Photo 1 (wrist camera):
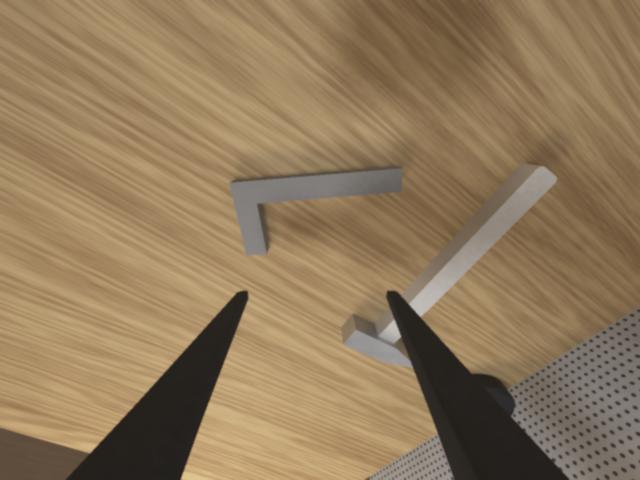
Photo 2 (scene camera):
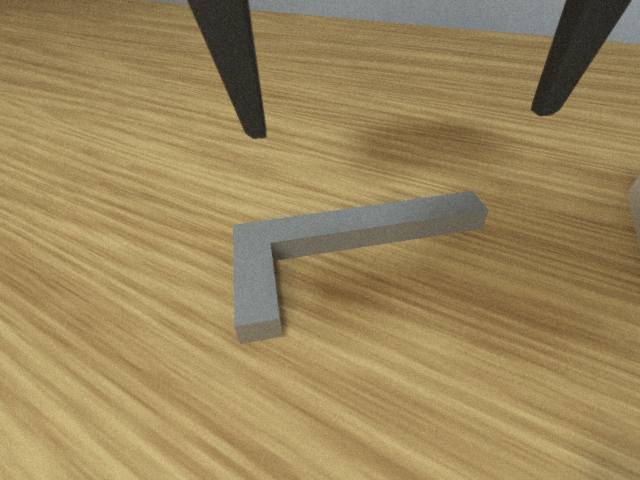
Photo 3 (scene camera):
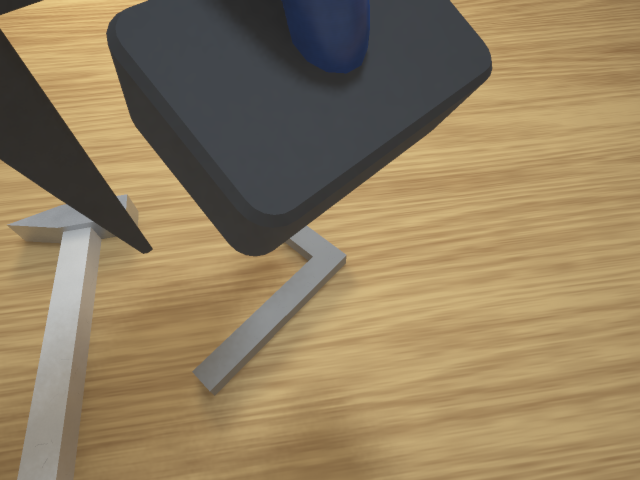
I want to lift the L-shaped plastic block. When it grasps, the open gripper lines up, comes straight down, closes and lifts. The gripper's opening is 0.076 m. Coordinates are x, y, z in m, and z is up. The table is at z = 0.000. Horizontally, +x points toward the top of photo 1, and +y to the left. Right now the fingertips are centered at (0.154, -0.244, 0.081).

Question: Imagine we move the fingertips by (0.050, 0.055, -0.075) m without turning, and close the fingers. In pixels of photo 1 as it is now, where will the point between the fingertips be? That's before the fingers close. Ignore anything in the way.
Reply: (243, 177)

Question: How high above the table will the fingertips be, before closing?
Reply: 0.006 m

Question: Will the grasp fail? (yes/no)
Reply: yes

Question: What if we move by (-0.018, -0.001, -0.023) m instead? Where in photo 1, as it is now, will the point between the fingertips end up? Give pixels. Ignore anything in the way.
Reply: (319, 295)

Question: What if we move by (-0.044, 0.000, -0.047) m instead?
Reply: (317, 302)

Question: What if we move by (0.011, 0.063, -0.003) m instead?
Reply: (200, 275)

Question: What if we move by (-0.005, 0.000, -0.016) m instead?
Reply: (317, 285)

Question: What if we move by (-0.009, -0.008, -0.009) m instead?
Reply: (330, 296)

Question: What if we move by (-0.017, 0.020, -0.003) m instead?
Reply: (283, 314)

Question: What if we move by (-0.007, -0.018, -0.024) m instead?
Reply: (345, 279)

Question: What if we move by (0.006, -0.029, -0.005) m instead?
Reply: (370, 280)
